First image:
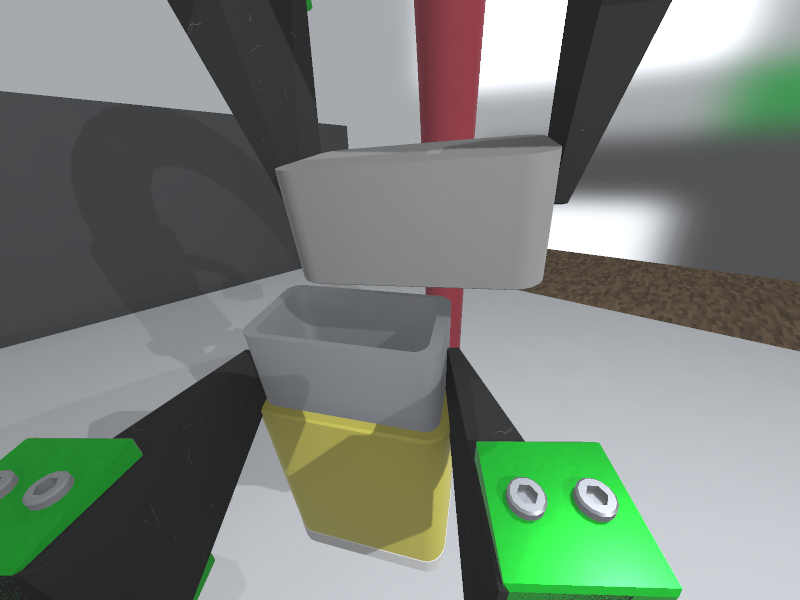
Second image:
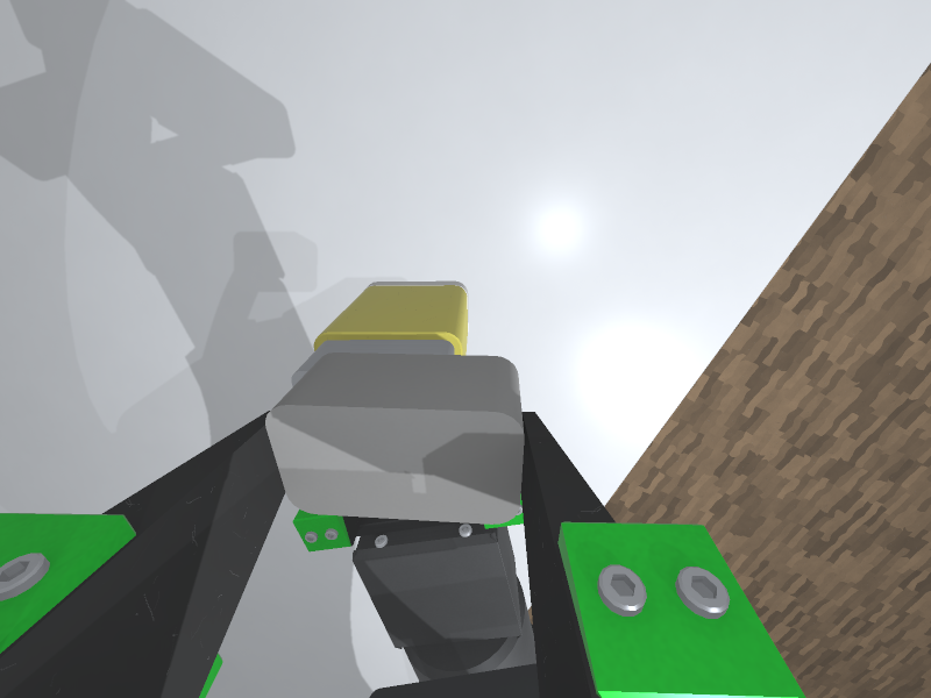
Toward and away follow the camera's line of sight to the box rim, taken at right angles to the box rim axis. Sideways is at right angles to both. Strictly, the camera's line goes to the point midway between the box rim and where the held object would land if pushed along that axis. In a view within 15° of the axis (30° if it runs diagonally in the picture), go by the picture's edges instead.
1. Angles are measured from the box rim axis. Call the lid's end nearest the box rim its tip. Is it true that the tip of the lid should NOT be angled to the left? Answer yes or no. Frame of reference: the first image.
no
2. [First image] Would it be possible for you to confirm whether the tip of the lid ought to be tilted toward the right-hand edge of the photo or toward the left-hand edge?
It ought to be tilted toward the left-hand edge.
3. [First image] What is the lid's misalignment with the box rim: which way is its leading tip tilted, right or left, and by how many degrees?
Right, 2.9 degrees
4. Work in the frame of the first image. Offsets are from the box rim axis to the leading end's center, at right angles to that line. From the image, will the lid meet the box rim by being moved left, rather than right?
Yes
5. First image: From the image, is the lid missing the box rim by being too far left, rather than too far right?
No
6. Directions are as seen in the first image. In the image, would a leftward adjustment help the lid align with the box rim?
Yes
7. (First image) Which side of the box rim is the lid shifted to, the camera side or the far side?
The far side, 4.0 mm.
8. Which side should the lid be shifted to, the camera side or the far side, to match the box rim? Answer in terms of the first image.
The camera side, 4.0 mm.
